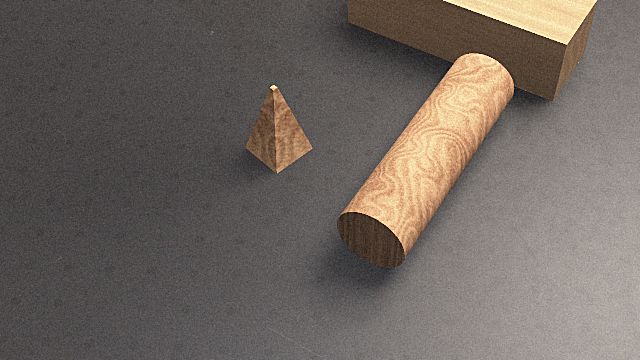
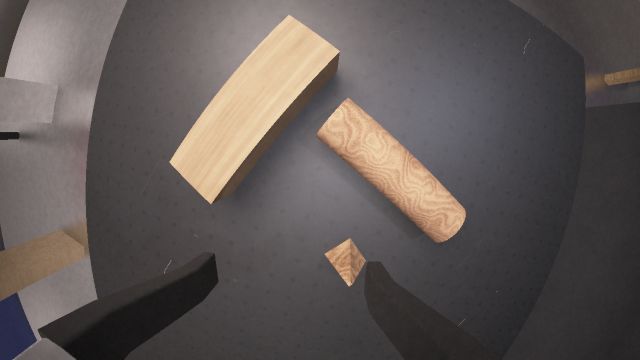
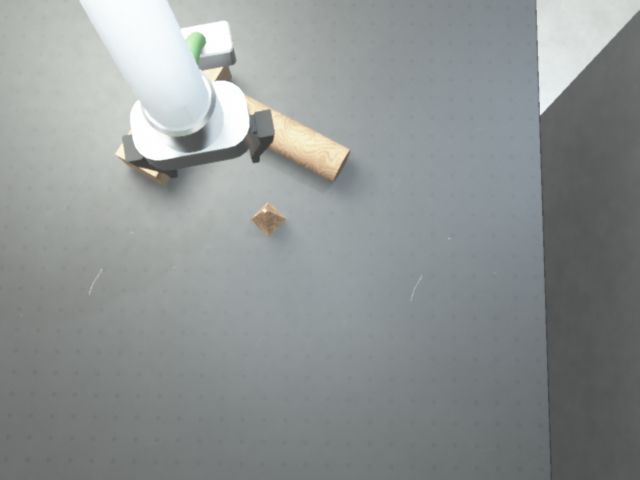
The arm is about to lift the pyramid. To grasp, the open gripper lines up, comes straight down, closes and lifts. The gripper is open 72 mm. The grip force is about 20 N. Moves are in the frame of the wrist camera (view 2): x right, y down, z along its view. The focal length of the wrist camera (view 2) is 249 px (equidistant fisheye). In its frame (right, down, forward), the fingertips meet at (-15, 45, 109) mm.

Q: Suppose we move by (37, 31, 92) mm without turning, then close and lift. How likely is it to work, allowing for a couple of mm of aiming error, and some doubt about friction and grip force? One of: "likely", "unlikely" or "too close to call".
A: likely

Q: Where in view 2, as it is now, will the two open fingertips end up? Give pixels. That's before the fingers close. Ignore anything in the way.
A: (303, 268) and (386, 268)

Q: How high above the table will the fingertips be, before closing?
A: 26 mm

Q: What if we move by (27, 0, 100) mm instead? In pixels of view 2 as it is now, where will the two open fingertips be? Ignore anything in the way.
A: (292, 230) and (375, 232)

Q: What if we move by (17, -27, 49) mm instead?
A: (268, 205) and (378, 208)

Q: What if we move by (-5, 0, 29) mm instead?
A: (227, 252) and (347, 259)

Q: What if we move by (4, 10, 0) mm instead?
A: (225, 287) and (371, 295)
